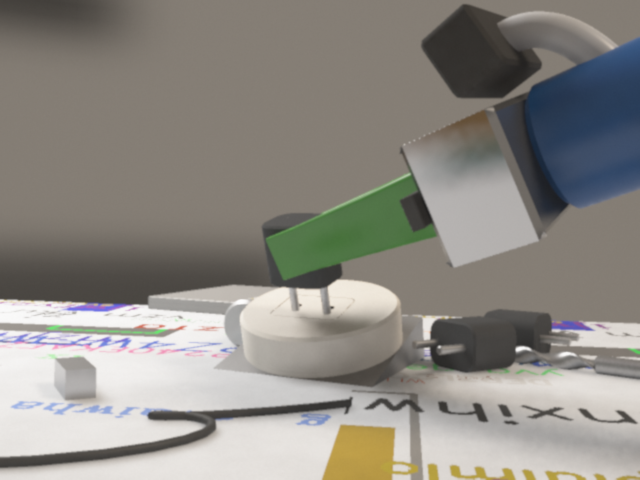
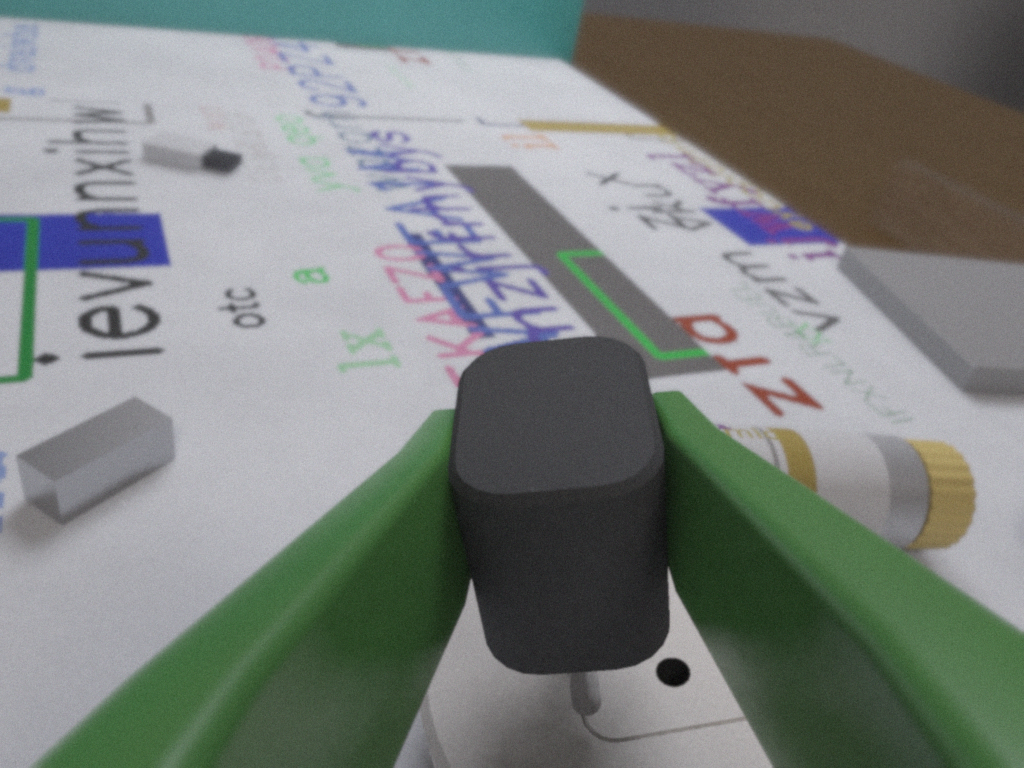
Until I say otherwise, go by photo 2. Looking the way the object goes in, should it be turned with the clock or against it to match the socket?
Against it
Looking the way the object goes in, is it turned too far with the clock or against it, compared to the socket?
With it
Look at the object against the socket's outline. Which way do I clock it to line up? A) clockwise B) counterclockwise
B
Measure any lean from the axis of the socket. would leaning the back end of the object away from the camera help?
no
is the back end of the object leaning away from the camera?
yes
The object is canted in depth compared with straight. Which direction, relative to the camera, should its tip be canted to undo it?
Away from the camera
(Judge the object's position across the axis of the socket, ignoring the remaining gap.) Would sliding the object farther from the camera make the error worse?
No
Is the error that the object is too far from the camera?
No
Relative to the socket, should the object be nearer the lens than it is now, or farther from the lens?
Farther
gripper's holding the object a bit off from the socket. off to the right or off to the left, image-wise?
to the left
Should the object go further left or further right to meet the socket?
right
